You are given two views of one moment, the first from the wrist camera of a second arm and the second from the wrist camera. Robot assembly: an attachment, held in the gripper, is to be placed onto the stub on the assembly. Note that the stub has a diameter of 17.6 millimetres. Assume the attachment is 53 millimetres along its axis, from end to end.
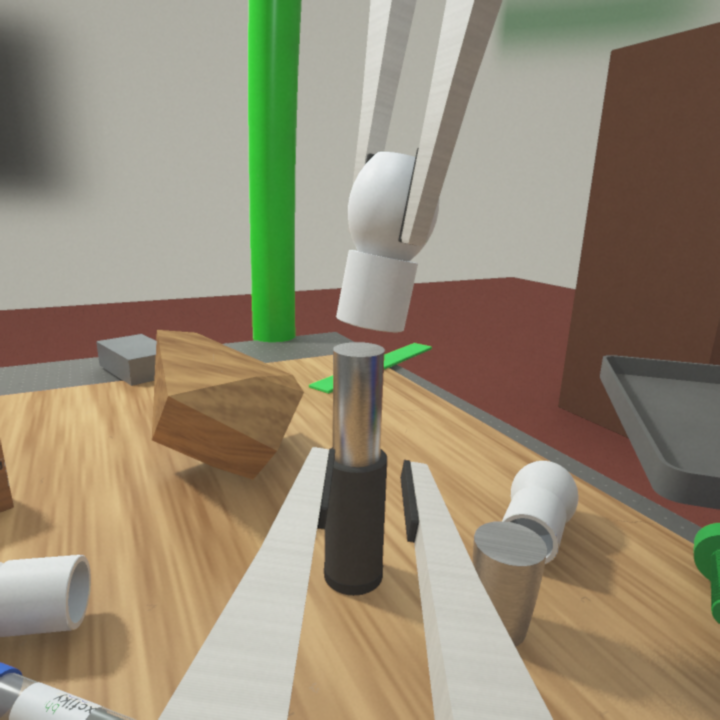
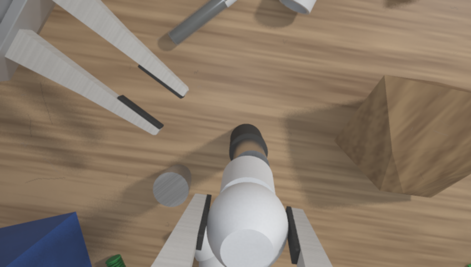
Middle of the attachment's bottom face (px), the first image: [370, 323]
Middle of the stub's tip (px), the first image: [358, 349]
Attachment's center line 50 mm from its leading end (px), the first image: [401, 170]
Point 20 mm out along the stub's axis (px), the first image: [360, 291]
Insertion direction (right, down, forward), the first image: [-0.02, 0.95, 0.30]
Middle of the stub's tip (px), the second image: [251, 168]
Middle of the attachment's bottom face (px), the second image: [247, 179]
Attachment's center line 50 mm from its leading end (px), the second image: [247, 245]
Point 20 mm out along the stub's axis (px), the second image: [253, 179]
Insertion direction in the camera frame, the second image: [-0.01, -0.13, 0.99]
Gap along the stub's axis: 9.0 mm
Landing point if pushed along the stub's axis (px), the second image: [246, 174]
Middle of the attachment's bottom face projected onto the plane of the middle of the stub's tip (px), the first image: [369, 349]
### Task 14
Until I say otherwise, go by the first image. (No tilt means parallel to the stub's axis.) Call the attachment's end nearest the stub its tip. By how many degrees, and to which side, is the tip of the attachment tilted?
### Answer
10° to the left
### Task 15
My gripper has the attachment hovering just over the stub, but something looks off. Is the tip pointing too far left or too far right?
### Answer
Too far left.
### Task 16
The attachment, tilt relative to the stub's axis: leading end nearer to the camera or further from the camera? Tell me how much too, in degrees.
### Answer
Nearer, 5 degrees
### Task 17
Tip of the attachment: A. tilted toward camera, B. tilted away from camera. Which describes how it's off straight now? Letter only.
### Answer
A
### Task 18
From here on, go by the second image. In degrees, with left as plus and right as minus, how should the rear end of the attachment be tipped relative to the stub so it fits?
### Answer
-2°
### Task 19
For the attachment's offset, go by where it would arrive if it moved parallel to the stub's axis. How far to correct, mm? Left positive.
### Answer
-2.1 mm
